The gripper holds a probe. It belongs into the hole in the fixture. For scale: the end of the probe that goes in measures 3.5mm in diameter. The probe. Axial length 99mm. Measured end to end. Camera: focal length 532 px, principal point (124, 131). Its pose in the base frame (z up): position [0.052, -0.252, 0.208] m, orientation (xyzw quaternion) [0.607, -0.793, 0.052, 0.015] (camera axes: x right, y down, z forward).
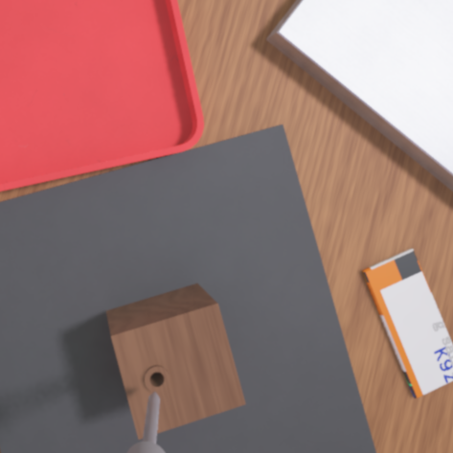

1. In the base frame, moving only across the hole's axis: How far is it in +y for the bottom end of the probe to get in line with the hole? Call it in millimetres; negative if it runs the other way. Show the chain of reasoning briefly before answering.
Move right ≈ 2.0 mm, along [0.08, -1.00, 0.00]
Move away from the camera ≈ -0.5 mm, along [-1.00, -0.08, 0.00]
y: 2.0 × -1.0 + -0.5 × -0.08 = -2.0 mm
So: -2.0
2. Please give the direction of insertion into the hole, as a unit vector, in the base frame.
[0.00, 0.00, -1.00]
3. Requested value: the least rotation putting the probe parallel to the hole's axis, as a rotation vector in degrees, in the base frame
[11, -2, 0]
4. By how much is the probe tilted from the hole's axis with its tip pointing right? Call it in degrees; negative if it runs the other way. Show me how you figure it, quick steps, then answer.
Tip at (154, 392)
30 mm back along its center line: (149, 444)
If it were straight, that would be at (172, 443)
The difference has a component of 22.4 px left
At about 4.05 px/mm, that's 22.4 / 4.05 = 5.5 mm
Its back end leans asin(5.5 / 30) = 11° that way, so its tip points right
So: 11
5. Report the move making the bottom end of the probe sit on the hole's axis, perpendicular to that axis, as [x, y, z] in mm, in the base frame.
[0.6, -1.9, 0.0]
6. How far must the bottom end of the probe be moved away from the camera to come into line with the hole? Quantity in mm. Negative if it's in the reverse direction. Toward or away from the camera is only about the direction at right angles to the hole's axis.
-0.5
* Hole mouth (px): (157, 379)
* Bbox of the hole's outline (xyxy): [149, 371, 164, 386]
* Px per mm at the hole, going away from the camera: 3.2
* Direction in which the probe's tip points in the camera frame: [0.11, 0.06, 0.99]
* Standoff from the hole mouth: 6.8 mm
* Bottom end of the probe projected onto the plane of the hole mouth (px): (151, 383)
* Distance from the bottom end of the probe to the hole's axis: 2.0 mm
